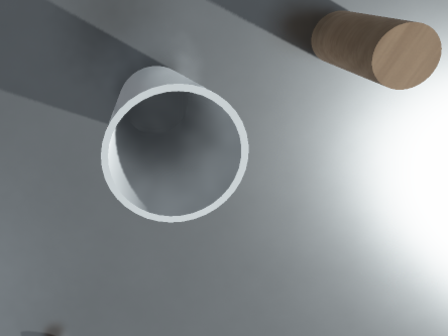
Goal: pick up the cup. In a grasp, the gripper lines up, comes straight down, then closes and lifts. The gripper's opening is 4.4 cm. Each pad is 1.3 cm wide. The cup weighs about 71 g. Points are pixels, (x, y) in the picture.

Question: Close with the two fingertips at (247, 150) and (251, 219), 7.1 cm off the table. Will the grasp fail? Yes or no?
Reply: Yes
